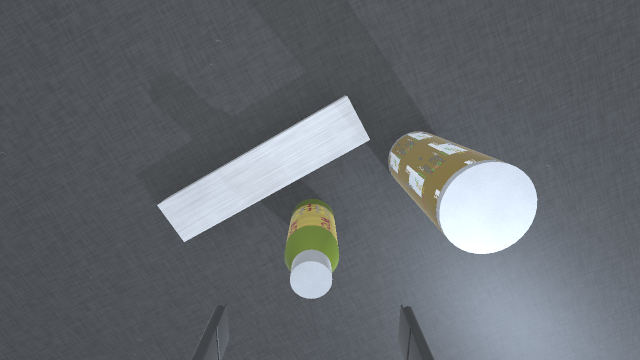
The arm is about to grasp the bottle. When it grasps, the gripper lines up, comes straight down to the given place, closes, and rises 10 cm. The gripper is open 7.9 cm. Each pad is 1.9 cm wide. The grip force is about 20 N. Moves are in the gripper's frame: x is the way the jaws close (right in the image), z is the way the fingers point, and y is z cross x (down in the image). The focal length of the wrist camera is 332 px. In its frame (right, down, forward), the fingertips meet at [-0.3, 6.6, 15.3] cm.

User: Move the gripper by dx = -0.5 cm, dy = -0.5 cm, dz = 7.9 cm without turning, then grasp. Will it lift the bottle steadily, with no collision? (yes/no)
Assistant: no

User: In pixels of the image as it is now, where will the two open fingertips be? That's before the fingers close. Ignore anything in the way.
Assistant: [249, 238] and [364, 239]
